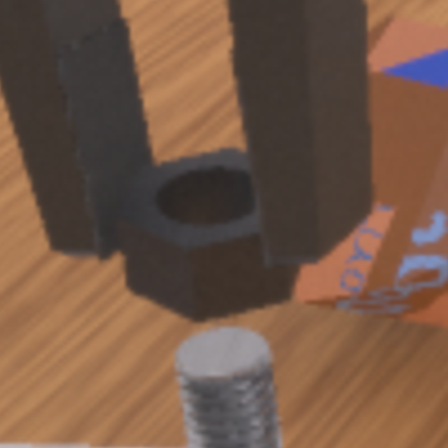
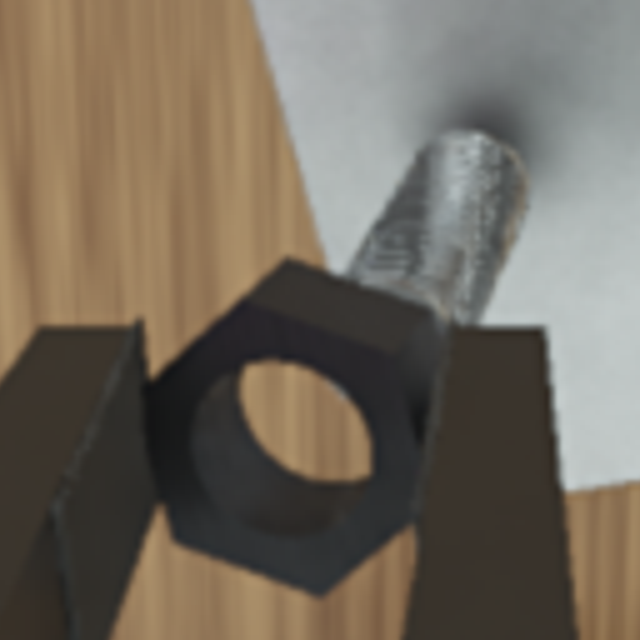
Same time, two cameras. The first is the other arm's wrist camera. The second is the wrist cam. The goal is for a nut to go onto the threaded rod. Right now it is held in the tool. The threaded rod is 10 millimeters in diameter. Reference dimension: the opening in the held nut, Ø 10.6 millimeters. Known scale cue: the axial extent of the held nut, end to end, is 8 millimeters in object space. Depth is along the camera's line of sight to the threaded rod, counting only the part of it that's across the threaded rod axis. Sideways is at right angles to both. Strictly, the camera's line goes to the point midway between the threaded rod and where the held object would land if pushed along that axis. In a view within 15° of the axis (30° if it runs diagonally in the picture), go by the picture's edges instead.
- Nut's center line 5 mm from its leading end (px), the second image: (300, 429)
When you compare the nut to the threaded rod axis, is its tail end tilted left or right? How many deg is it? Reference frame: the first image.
Right, 1.3 degrees
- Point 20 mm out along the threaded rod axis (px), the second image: (309, 492)
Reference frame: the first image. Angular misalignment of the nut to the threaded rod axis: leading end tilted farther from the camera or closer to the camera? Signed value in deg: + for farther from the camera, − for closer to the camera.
5.6
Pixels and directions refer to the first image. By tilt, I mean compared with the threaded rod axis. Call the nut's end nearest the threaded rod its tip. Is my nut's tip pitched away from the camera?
Yes.
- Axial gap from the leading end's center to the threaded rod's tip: 10 mm
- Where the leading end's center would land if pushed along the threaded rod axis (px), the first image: (230, 355)
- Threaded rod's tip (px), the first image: (221, 349)
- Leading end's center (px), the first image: (219, 271)
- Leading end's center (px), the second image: (326, 398)
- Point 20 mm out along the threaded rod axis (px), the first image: (196, 167)
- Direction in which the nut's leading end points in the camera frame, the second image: [0.17, -0.27, 0.95]
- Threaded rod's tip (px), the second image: (385, 348)
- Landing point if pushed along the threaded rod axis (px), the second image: (362, 336)
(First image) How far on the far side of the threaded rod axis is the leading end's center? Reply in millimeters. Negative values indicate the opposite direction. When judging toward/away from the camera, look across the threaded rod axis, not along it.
-1
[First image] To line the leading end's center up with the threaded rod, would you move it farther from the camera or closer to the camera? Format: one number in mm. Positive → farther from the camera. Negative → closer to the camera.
1
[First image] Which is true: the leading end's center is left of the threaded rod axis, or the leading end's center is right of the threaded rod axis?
Right
